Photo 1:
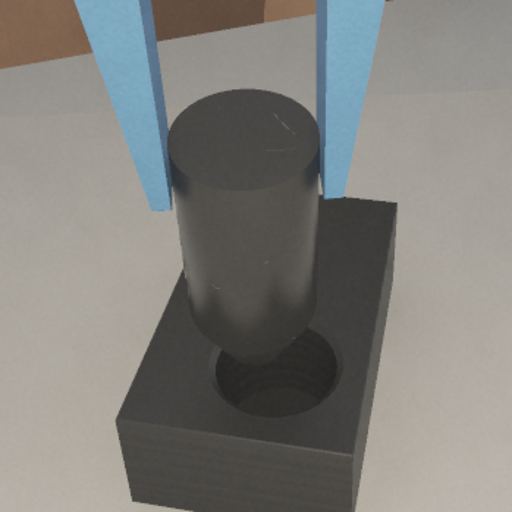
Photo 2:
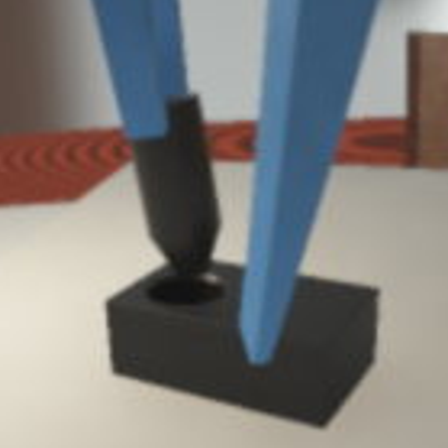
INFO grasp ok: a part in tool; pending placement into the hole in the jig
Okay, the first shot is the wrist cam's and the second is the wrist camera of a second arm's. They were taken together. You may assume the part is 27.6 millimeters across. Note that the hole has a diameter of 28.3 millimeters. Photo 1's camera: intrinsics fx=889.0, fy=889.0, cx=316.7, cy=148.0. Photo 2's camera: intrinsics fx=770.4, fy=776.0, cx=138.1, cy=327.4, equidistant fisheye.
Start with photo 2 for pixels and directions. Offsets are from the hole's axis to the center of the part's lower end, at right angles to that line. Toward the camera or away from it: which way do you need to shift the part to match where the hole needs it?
Toward

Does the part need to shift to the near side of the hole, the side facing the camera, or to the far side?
near

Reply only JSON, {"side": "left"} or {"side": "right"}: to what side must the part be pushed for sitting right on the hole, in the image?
{"side": "left"}

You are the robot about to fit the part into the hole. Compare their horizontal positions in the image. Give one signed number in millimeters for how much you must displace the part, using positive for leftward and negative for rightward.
+2.5 mm

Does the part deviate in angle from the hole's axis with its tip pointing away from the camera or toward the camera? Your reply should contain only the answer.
toward

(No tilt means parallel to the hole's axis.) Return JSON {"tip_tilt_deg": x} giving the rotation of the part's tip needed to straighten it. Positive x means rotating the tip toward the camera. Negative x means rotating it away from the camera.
{"tip_tilt_deg": -2}

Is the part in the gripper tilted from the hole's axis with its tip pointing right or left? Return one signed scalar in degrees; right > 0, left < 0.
7

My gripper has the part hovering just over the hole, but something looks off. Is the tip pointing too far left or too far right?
Too far right.
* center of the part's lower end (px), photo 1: x=255, y=343
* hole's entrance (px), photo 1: x=276, y=362
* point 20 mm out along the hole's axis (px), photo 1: x=273, y=300
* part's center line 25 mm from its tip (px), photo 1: x=251, y=273
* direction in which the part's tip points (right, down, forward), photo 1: [-0.01, 0.74, 0.68]
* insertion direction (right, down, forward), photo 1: [0.00, 0.82, 0.58]
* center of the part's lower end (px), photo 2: x=192, y=271
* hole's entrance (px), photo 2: x=186, y=288
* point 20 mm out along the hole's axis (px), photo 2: x=183, y=236
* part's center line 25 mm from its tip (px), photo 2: x=180, y=206
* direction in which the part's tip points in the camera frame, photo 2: [0.19, 0.90, 0.38]
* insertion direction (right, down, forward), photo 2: [0.07, 0.90, 0.42]
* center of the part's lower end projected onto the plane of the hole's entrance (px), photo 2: x=193, y=284
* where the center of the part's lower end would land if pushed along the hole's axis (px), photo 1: x=256, y=358

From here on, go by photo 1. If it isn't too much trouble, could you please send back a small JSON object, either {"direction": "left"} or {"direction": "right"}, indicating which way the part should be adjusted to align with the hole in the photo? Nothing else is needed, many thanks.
{"direction": "right"}

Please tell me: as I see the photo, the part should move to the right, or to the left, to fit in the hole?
To the right
